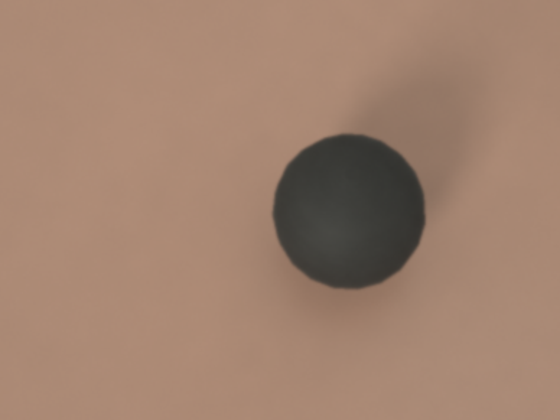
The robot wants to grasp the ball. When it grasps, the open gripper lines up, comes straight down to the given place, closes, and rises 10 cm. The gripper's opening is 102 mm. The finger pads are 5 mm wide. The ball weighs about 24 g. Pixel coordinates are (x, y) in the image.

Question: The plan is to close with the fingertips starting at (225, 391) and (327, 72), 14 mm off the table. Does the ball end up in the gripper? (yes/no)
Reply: no
